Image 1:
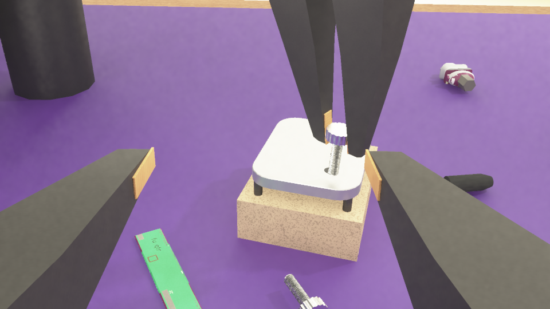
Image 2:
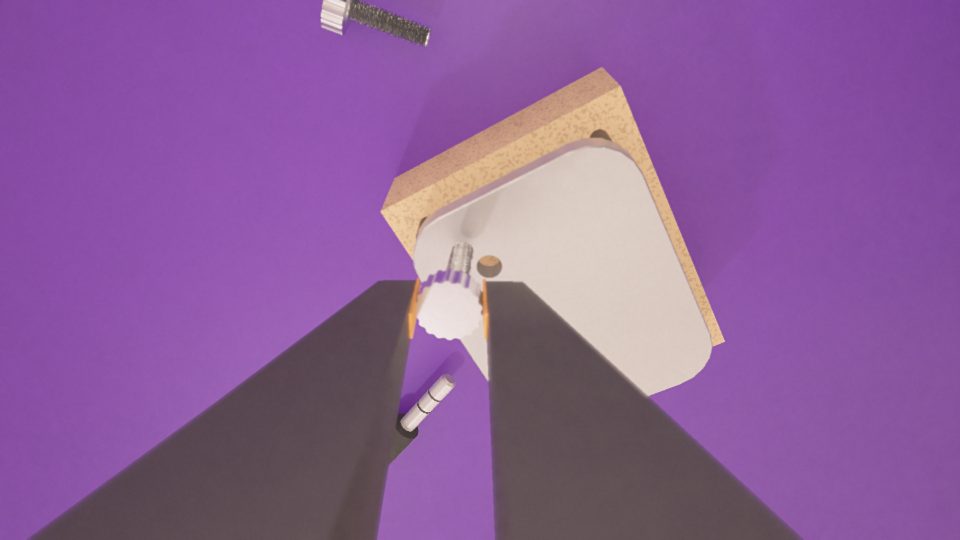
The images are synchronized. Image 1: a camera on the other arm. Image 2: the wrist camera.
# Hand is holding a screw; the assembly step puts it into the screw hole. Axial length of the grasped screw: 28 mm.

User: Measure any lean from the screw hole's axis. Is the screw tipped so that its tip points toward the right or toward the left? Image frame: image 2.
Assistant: Its tip points toward the right.
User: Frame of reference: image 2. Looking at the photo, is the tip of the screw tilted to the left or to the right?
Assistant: To the right.
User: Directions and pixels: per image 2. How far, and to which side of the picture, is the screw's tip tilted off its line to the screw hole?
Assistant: 4° to the right
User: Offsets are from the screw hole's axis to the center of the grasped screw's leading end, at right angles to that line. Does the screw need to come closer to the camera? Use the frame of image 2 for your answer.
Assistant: No.
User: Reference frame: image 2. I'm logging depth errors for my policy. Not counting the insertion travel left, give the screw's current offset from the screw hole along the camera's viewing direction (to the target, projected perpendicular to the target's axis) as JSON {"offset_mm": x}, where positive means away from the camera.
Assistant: {"offset_mm": -6.1}
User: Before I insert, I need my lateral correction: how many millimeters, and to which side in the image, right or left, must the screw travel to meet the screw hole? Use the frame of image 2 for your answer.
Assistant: 6.9 mm, right
